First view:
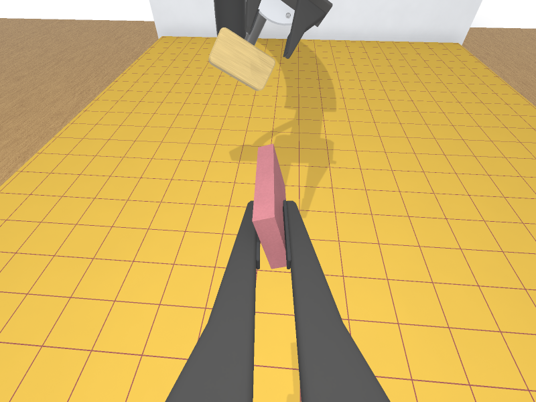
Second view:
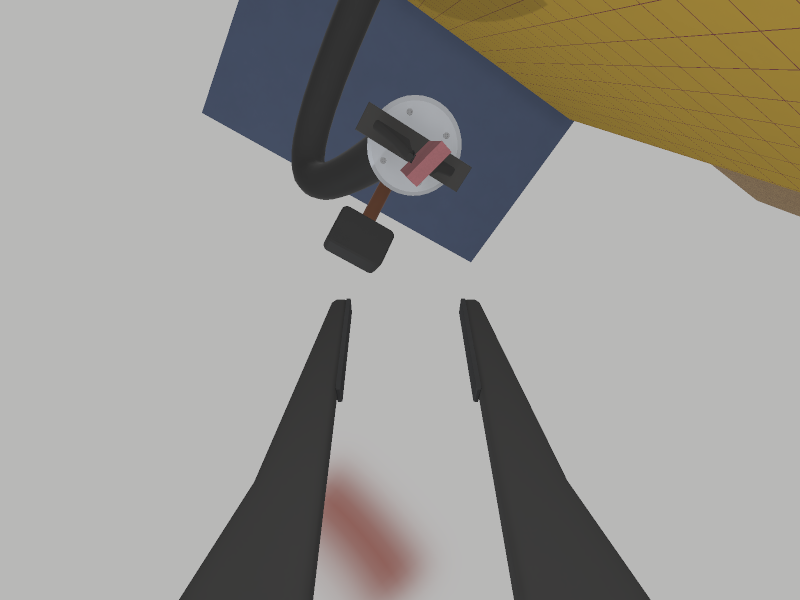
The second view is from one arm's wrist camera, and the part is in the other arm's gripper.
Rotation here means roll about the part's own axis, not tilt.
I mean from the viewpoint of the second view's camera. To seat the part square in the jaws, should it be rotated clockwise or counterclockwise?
Counterclockwise
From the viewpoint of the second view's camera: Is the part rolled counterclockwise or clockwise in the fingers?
Clockwise
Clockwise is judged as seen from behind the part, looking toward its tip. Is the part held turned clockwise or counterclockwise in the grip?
Counterclockwise
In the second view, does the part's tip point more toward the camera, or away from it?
Toward
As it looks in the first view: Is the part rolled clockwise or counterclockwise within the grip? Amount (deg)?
Counterclockwise, 15°
